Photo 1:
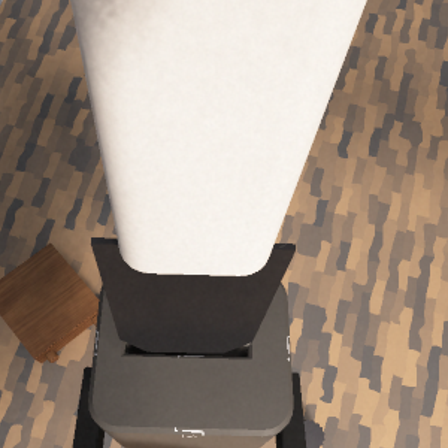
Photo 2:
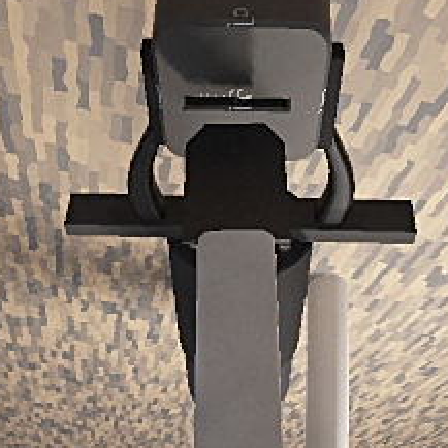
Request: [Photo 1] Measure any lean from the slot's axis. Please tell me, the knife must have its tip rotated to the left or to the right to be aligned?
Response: To the right.

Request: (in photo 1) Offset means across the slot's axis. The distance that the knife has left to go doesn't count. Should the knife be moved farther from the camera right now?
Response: Yes

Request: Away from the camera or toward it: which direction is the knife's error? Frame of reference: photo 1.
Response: Toward the camera.
